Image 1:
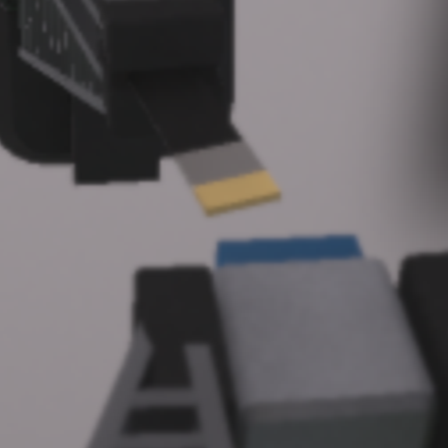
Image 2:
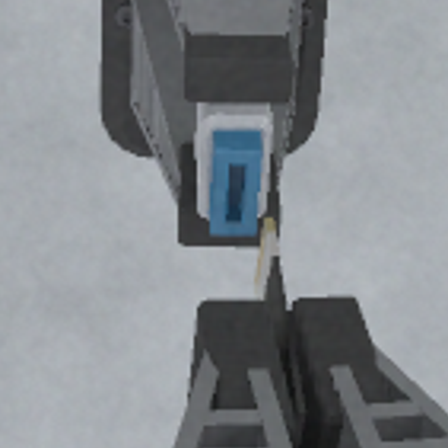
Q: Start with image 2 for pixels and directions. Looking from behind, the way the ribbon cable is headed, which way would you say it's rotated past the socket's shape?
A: Clockwise.
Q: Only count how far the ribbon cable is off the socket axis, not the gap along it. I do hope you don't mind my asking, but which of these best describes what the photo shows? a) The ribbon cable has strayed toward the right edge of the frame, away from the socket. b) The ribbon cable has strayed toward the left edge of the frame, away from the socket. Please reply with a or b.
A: a
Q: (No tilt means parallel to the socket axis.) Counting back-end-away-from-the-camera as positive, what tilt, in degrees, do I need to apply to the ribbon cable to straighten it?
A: 11.9 degrees
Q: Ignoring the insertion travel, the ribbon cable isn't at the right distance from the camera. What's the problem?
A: It's too close to the camera.
